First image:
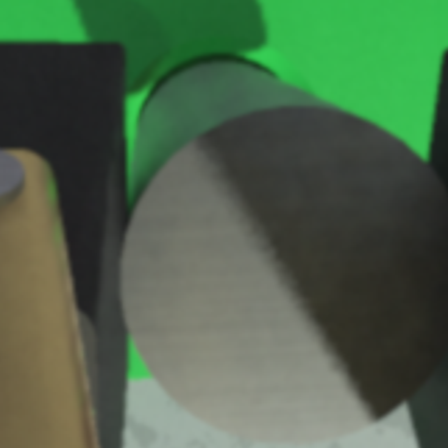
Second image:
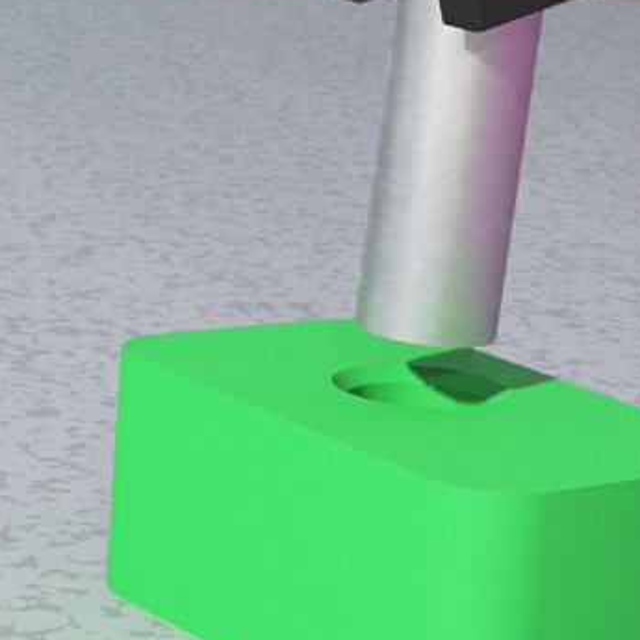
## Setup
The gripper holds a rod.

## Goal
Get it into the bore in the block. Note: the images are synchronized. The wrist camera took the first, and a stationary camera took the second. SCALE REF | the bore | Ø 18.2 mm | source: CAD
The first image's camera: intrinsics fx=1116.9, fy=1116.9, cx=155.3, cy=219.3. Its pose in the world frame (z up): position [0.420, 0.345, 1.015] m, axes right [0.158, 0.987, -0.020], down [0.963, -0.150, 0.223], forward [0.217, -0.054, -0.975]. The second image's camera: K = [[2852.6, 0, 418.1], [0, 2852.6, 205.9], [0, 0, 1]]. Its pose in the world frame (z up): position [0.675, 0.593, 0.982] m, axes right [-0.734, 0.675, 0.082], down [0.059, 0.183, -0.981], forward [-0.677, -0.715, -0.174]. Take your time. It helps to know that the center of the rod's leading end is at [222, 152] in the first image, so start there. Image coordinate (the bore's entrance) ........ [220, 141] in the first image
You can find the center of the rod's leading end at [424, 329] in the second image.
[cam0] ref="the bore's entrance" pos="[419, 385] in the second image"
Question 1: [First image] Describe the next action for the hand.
Tilt the rod's tail end 3° toward the bottom of the picture, pivoting on its tip. Then guide it straight in.
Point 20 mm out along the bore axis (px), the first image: [228, 177]
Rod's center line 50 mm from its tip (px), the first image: [284, 261]
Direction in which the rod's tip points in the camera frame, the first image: [-0.01, -0.18, 0.98]
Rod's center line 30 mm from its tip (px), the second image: [458, 88]
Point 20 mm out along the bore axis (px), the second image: [433, 226]
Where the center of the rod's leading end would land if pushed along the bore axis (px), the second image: [419, 385]
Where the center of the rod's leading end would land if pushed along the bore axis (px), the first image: [220, 141]
